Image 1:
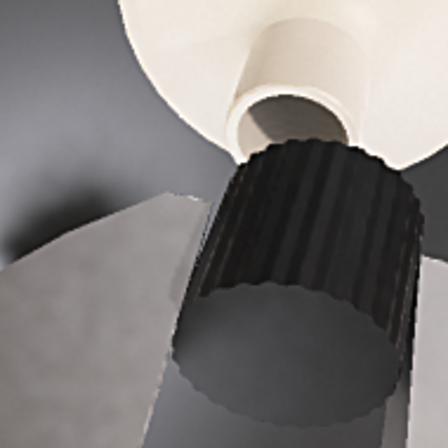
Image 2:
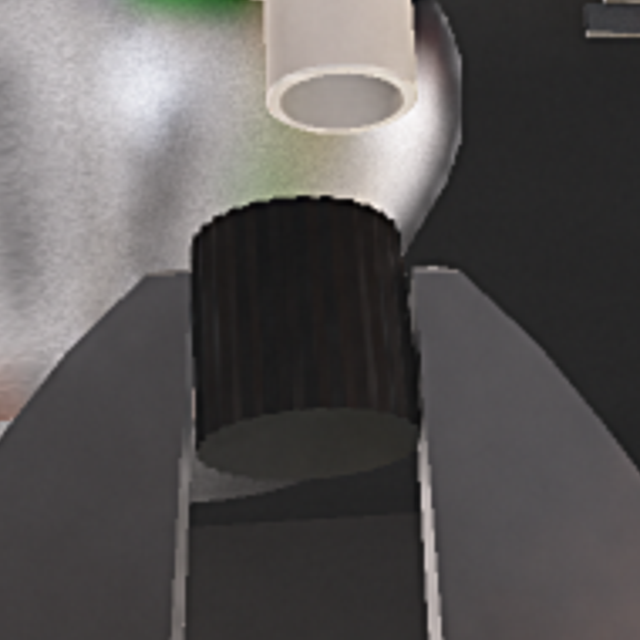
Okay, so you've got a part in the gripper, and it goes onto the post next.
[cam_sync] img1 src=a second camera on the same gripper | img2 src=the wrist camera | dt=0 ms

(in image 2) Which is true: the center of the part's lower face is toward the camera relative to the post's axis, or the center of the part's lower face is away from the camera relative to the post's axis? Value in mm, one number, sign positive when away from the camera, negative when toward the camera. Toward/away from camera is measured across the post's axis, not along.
1.8
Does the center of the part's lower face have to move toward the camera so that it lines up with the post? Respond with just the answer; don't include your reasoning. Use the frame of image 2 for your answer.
yes
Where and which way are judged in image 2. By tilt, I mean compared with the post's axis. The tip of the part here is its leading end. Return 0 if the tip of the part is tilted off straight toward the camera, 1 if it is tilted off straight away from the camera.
1
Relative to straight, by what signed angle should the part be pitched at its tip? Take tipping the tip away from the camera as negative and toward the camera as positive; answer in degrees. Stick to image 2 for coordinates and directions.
+5°
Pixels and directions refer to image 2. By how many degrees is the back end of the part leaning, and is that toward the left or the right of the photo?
3°, toward the right.
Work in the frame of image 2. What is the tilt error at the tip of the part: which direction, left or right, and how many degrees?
Left, 3°
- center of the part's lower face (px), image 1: (326, 215)
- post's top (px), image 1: (293, 141)
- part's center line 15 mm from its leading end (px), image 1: (293, 337)
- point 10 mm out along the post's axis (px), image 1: (279, 200)
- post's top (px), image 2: (341, 102)
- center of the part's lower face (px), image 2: (295, 243)
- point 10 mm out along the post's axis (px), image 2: (345, 207)
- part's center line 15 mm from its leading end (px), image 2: (307, 415)
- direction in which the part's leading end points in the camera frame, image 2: [-0.07, -0.83, 0.56]
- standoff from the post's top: 12.5 mm
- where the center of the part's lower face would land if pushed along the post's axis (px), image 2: (293, 112)
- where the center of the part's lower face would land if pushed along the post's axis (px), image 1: (340, 139)
